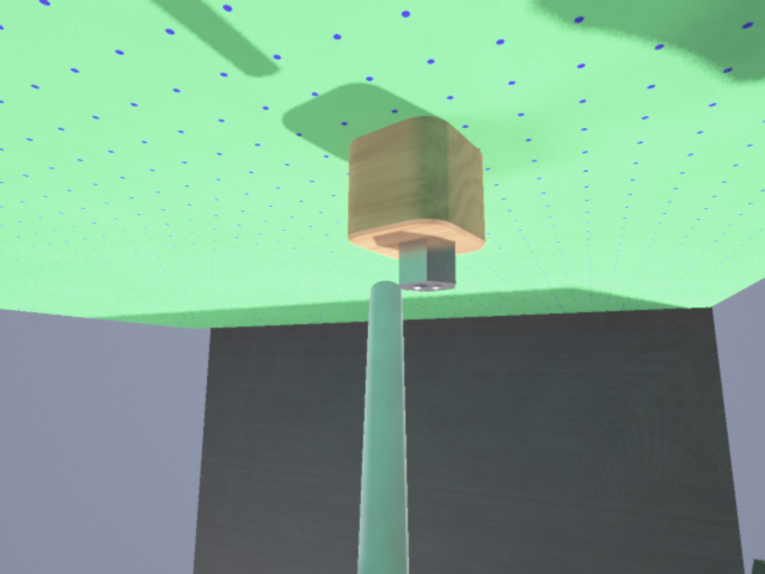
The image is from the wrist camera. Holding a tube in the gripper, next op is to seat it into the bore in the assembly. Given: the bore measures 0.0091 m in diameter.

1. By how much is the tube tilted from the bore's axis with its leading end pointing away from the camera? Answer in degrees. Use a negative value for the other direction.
+34
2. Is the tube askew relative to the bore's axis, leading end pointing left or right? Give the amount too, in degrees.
left, 1°
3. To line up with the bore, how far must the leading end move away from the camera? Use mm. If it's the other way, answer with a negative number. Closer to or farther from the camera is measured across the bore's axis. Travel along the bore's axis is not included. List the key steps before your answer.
Leading end at (385, 291), bore at (427, 286)
Gap along the axis ≈ 4.6 mm
Pushed straight in, it lands at (386, 274)
Its miss has a component of 12.4 px closer to the camera
Scale that way ≈ 0.66 px/mm
Offset = 12.4 / 0.66 = 18.8 mm
Answer: +18.8
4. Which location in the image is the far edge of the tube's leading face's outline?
(386, 302)
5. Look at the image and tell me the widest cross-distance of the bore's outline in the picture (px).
30 px
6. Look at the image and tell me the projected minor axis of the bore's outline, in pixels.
5 px
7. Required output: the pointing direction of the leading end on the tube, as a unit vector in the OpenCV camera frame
[0.01, -0.71, 0.70]
